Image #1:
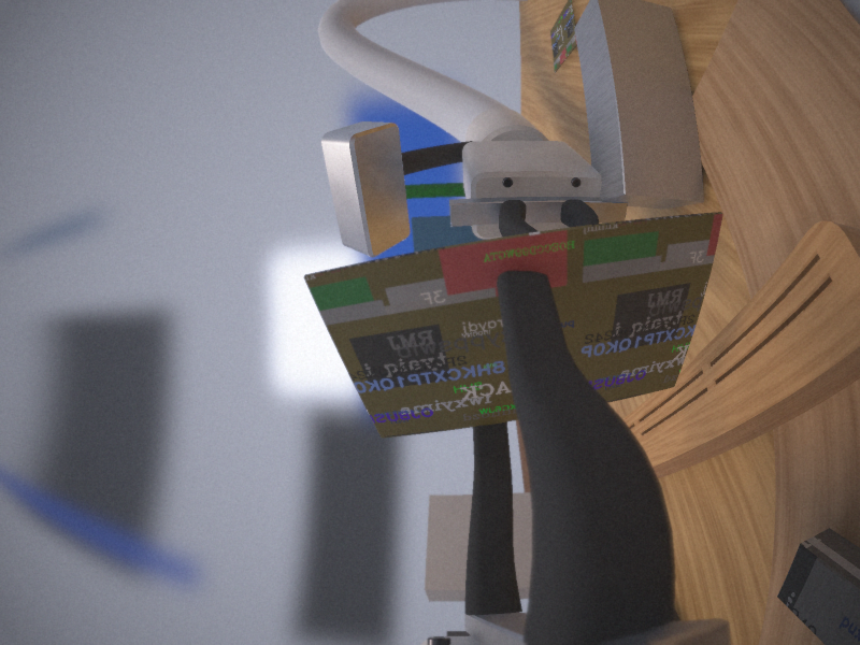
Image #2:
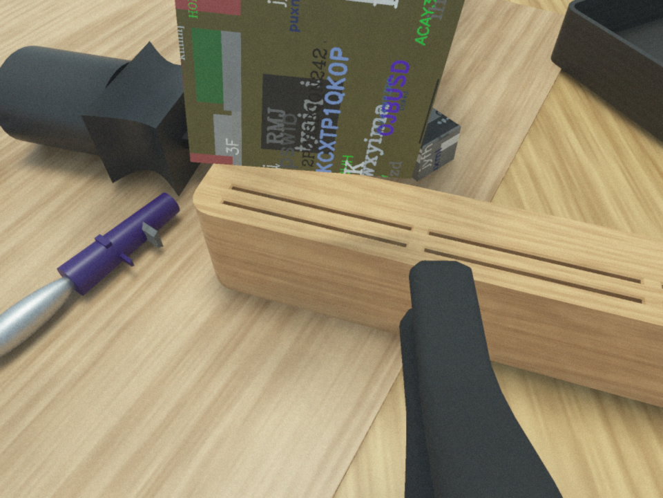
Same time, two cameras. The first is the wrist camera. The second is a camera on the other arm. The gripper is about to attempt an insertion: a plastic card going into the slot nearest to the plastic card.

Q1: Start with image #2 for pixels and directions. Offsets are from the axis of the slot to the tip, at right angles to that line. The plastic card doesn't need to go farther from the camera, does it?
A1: Yes, it does.
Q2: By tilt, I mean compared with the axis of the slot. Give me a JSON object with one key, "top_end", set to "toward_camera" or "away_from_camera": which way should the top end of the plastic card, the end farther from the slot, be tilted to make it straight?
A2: {"top_end": "toward_camera"}
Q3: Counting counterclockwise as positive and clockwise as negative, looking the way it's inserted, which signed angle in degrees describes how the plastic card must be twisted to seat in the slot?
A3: -19.3°
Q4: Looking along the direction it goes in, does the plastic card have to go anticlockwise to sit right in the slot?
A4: No
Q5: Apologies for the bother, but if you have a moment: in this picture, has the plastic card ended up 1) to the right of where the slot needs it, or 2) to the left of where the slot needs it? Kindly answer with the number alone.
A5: 2
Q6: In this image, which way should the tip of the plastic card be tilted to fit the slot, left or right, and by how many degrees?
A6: Right, 7.8 degrees
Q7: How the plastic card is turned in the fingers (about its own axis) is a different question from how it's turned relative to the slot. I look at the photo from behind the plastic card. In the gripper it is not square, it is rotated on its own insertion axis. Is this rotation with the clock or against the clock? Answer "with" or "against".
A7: against
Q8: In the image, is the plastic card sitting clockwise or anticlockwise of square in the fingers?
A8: anticlockwise
